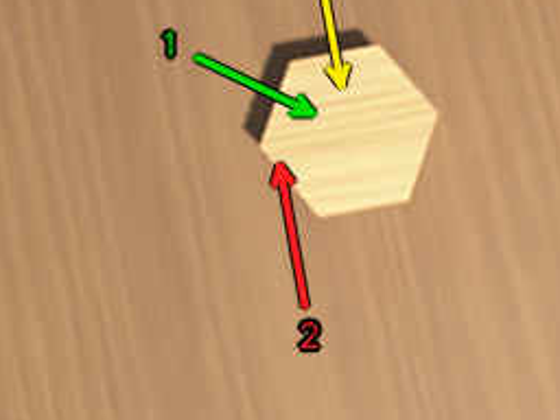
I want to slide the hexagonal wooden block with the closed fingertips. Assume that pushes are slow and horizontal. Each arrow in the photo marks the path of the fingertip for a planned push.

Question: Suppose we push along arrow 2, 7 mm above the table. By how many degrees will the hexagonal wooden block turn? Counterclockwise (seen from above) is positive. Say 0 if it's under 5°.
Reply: -35
